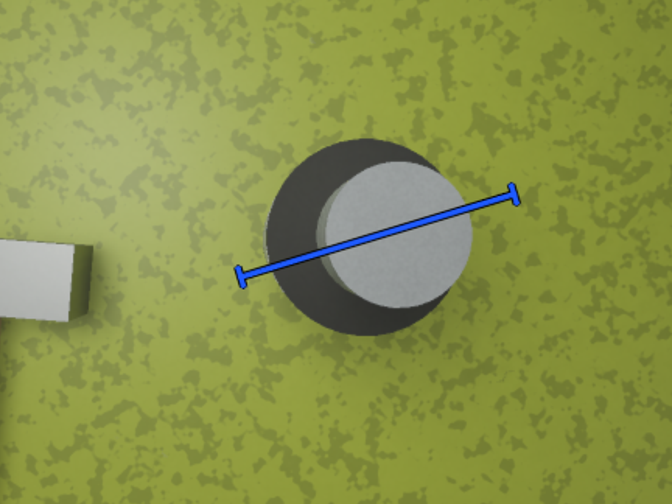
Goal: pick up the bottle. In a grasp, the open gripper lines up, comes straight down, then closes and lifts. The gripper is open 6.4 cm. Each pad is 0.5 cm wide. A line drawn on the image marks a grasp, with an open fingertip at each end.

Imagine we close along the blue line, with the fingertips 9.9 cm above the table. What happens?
It's held firmly, and lifts cleanly.
